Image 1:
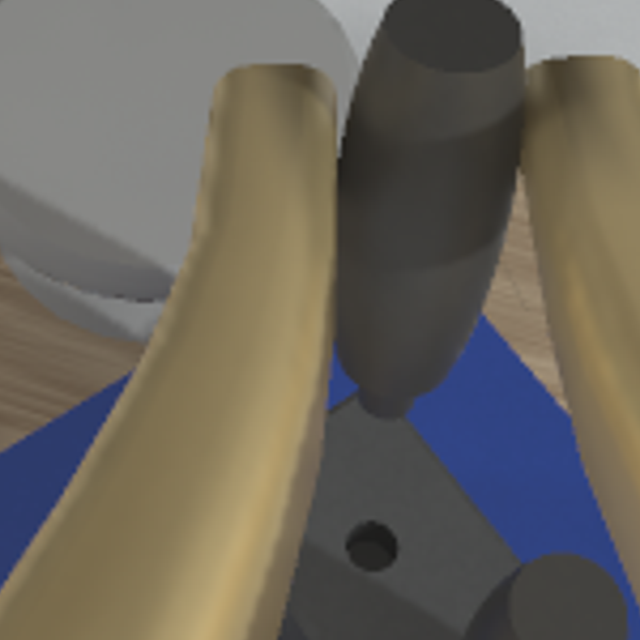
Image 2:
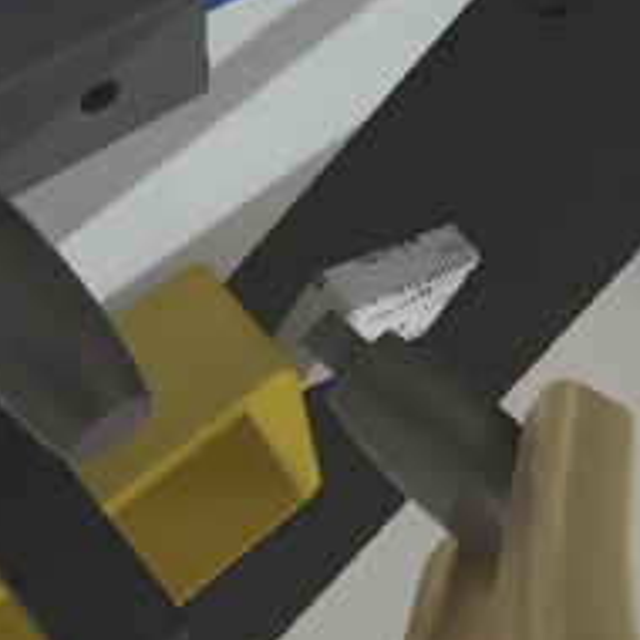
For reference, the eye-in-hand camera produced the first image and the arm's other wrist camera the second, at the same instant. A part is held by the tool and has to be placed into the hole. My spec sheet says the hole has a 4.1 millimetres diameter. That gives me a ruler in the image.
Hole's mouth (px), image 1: (372, 546)
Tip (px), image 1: (385, 397)
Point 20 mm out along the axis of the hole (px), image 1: (397, 447)
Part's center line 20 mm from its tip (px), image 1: (425, 177)
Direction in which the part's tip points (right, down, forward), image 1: [-0.05, 0.75, 0.66]
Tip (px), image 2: (315, 325)
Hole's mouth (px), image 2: (100, 96)
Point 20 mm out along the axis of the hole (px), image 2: (237, 256)
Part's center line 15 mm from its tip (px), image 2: (450, 446)
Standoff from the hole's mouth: 30 mm
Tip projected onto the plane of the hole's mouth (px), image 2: (105, 82)
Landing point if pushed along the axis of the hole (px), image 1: (349, 552)
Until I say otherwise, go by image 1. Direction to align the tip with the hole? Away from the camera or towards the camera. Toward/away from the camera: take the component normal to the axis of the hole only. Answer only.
Away
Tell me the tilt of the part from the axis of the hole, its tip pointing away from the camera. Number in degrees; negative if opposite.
-13.8
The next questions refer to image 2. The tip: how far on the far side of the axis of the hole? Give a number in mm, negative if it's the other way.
-2
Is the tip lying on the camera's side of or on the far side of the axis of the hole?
Camera's side
